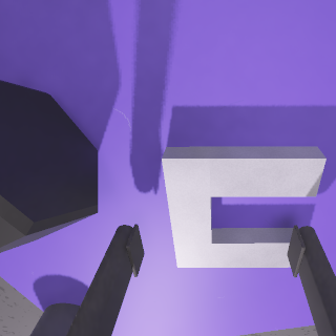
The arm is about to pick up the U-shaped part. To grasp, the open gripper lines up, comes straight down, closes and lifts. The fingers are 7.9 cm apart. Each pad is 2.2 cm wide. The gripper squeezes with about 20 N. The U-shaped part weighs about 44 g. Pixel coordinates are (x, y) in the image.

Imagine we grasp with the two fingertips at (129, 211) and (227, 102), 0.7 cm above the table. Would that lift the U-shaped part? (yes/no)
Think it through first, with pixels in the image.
Way in: clear.
The fingers overlap it by 0.6 cm from their tips.
They meet a corner or a slope.
That's too steep for friction to hold.
Answer: no
